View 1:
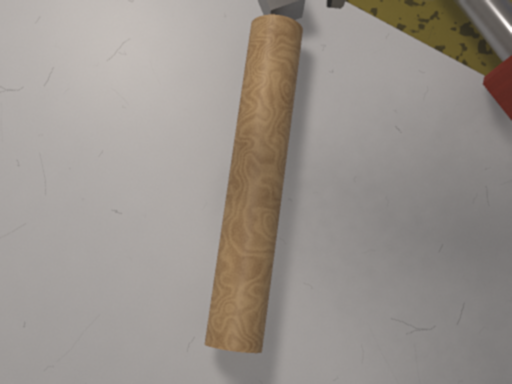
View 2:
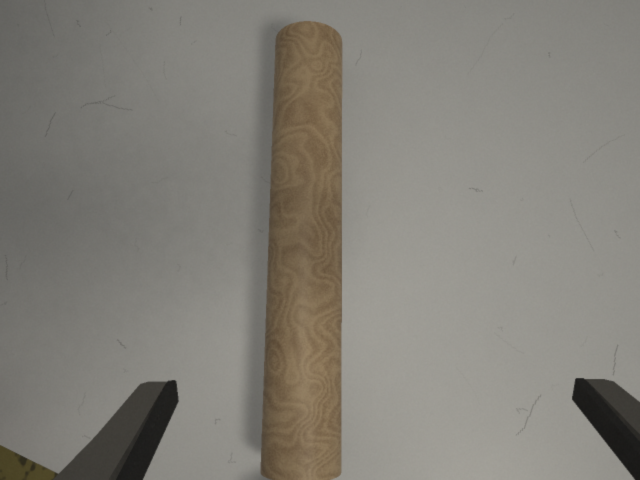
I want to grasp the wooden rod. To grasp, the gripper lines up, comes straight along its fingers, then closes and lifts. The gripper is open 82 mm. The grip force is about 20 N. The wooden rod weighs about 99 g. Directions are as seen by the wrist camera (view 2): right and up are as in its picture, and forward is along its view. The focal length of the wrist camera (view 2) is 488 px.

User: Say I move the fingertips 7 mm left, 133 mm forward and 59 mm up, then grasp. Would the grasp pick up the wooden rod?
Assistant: Yes.
